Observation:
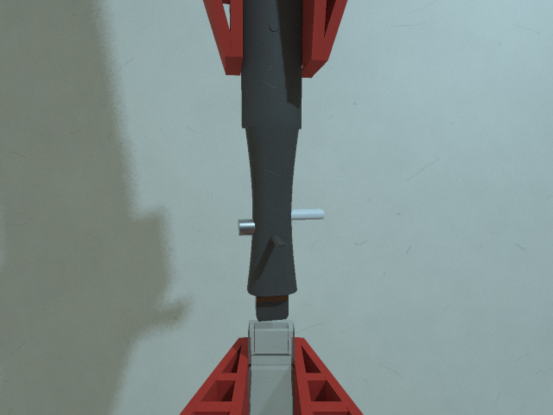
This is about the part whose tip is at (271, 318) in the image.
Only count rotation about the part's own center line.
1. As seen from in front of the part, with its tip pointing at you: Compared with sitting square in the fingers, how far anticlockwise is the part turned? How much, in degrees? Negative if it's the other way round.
-2
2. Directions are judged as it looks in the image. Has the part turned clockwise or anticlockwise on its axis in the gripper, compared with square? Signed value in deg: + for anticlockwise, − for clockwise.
2
